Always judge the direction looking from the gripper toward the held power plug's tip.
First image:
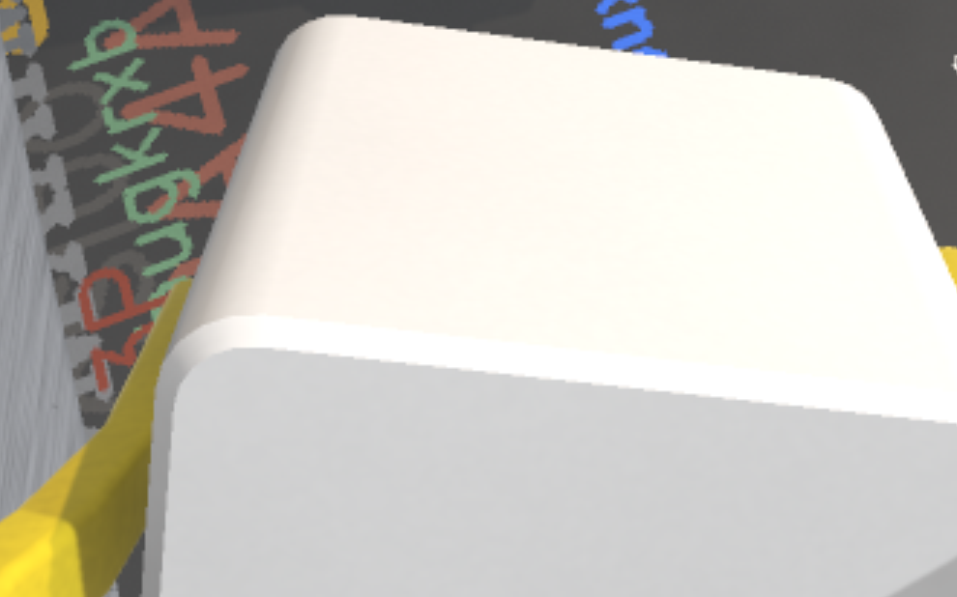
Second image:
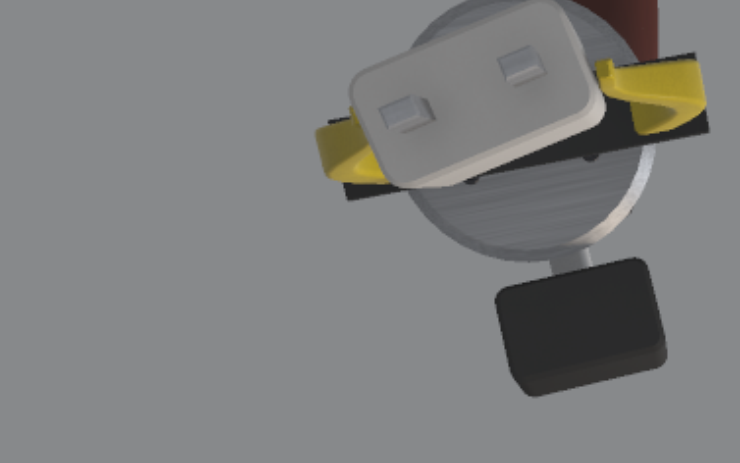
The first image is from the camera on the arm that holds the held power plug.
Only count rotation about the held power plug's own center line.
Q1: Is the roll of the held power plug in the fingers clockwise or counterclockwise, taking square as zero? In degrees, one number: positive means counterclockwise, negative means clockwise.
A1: -11
